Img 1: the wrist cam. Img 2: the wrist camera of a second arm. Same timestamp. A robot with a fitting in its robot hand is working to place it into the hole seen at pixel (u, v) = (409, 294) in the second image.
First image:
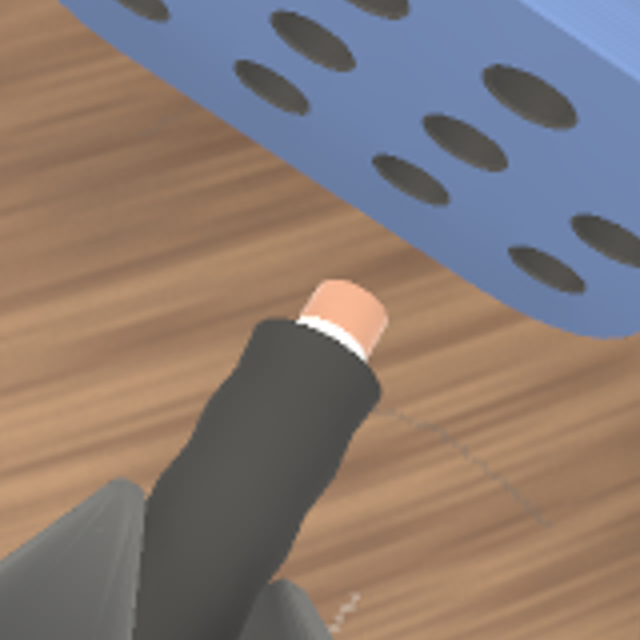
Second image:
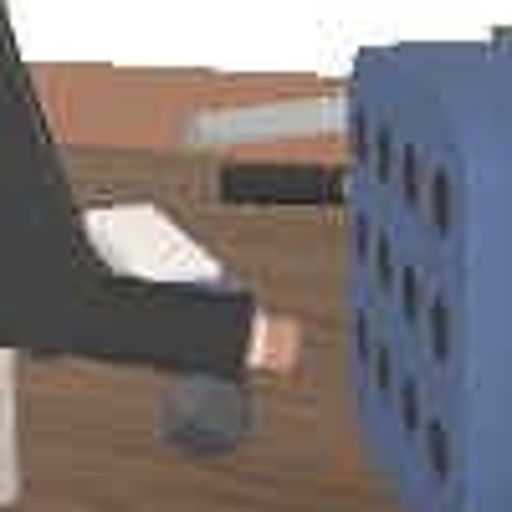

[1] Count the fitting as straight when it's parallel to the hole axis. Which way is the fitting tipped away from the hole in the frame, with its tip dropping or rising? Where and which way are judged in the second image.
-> dropping
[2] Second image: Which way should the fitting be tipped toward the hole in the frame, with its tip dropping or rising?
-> rising
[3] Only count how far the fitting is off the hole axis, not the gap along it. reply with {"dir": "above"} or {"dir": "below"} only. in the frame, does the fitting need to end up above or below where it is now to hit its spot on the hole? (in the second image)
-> {"dir": "above"}
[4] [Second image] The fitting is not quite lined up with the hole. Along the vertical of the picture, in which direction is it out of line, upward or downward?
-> Downward
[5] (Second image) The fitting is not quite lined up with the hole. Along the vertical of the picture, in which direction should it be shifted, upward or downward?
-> Upward
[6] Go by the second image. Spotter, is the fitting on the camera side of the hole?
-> No
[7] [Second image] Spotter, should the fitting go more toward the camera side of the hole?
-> Yes
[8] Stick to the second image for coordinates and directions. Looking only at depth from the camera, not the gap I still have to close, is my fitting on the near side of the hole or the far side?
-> It's on the far side.
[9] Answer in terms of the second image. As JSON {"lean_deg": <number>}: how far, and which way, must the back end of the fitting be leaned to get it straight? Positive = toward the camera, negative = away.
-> {"lean_deg": -2}
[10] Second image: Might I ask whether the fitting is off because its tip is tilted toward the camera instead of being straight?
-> No
